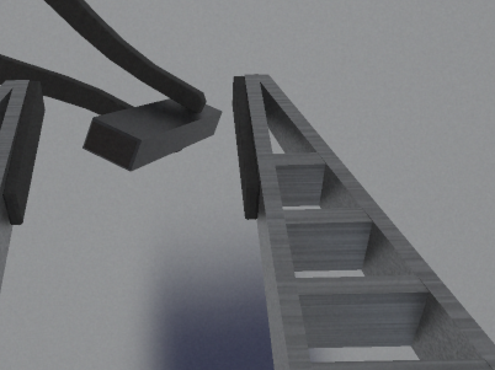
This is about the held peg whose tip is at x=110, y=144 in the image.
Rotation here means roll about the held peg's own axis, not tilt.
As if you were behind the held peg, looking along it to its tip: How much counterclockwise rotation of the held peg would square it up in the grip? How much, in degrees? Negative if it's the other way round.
7
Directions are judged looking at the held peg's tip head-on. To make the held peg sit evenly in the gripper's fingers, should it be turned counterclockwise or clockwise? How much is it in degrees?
Clockwise, 7°
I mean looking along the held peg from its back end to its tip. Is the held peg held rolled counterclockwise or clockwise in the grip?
Clockwise
